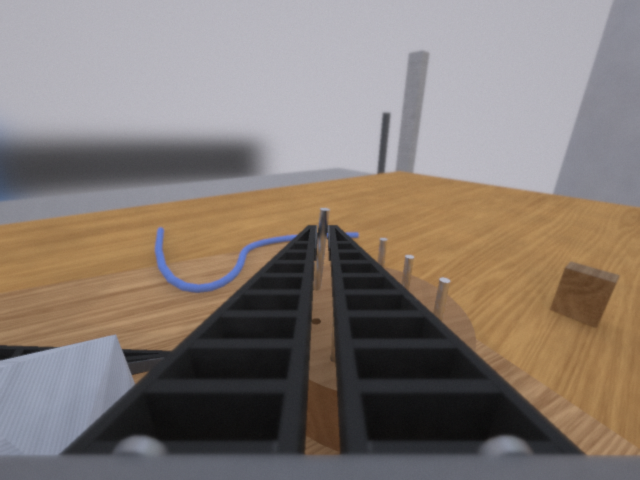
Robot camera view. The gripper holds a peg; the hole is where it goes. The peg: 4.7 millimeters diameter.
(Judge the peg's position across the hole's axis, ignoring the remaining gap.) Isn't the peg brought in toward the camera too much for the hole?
No
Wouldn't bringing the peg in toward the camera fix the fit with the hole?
Yes
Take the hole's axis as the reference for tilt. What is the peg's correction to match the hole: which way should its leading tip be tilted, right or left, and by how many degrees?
Right, 4 degrees
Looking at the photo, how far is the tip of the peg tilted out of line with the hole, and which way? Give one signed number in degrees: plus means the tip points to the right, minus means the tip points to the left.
-4°
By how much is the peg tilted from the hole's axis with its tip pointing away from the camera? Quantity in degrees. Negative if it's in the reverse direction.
0
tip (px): [316, 290]
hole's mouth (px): [316, 321]
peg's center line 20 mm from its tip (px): [319, 256]
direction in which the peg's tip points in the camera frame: [-0.10, 0.93, 0.35]
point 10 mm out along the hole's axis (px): [316, 304]
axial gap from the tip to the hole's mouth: 12.3 mm
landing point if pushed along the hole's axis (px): [315, 309]
